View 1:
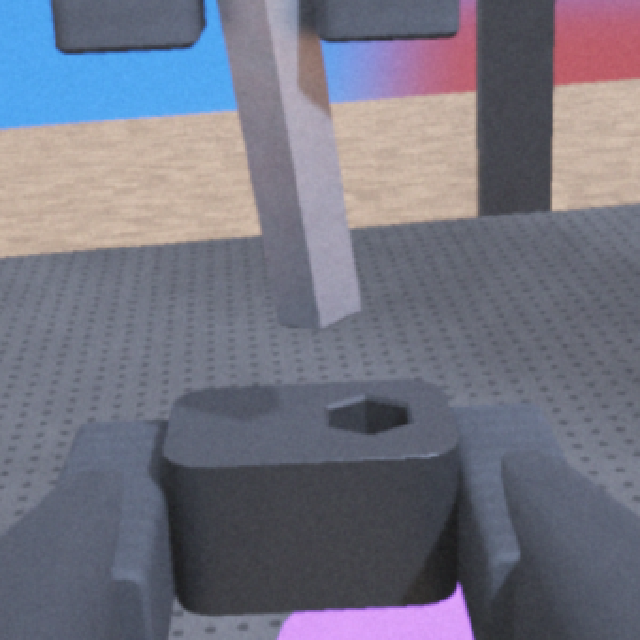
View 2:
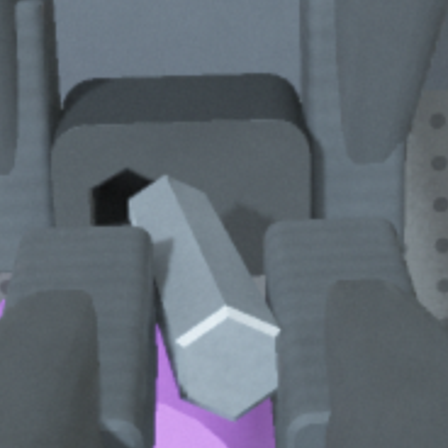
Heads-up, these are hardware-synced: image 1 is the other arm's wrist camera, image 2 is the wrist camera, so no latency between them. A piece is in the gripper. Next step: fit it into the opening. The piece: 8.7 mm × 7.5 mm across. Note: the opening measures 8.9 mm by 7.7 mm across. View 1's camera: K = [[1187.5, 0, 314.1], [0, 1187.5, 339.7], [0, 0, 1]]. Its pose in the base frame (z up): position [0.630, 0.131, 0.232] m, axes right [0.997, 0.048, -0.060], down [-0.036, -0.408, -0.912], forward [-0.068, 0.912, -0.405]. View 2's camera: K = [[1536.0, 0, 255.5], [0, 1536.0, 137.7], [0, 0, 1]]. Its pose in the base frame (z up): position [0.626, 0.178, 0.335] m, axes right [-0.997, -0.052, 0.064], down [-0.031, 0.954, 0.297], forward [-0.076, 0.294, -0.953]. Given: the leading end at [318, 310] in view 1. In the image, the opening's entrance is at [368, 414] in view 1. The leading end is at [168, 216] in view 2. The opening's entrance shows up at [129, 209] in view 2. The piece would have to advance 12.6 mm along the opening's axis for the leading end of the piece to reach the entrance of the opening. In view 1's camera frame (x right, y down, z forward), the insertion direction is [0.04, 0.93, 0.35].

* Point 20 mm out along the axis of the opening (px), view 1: [363, 217]
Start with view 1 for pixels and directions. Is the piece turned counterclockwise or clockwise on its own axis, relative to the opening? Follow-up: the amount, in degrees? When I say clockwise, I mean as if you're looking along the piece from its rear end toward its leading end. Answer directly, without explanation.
Counterclockwise, 2 degrees
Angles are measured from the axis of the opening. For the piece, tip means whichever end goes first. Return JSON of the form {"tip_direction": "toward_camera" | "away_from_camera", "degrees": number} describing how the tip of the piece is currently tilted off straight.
{"tip_direction": "away_from_camera", "degrees": 10}
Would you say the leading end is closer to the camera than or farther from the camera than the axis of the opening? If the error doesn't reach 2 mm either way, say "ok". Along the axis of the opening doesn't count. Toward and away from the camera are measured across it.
Closer
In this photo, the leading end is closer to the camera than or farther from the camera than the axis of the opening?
Closer
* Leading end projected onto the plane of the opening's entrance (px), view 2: [169, 169]
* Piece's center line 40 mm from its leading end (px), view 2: [220, 340]
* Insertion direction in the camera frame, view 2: [-0.04, -0.35, 0.94]
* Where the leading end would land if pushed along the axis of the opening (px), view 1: [323, 435]
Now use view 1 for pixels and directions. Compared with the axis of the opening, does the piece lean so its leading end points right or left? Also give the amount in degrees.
Right, 6 degrees
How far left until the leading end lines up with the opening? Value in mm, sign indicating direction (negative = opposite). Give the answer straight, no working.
-4
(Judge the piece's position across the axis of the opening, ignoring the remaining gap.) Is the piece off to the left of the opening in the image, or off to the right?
It's off to the left.
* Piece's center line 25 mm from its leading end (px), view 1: [273, 43]
